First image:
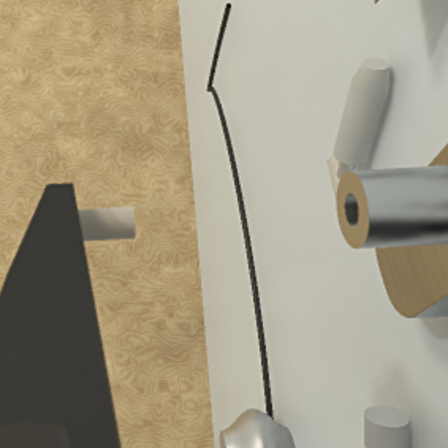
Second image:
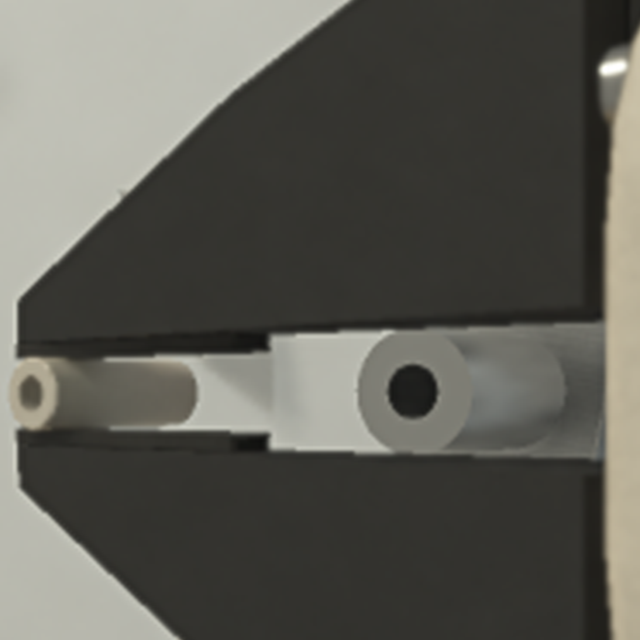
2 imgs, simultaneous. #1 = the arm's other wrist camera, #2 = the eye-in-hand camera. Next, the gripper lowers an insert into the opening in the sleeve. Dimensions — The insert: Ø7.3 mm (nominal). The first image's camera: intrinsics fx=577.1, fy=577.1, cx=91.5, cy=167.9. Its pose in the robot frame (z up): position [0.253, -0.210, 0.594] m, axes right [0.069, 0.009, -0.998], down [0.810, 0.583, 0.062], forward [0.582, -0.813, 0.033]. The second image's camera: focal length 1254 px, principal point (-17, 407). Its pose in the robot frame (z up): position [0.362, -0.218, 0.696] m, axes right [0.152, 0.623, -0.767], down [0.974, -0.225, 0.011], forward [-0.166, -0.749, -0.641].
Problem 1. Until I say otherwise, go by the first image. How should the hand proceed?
It's lined up and straight, so slide it straight in.
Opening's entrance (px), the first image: (351, 209)
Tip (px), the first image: (134, 222)
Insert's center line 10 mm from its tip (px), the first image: (90, 224)
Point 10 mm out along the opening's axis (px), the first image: (306, 212)
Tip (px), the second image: (172, 393)
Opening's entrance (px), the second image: (412, 391)
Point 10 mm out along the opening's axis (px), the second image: (370, 391)
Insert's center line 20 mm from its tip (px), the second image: (41, 393)
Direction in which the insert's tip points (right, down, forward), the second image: [0.77, -0.01, 0.64]
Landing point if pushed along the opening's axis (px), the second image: (412, 391)
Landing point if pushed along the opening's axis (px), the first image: (351, 209)
